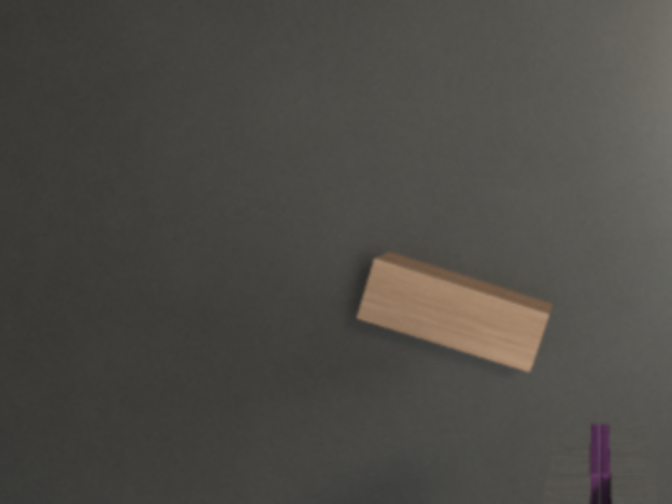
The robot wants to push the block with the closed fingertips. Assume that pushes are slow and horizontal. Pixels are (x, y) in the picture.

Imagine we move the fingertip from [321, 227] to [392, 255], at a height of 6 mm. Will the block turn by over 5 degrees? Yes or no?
No
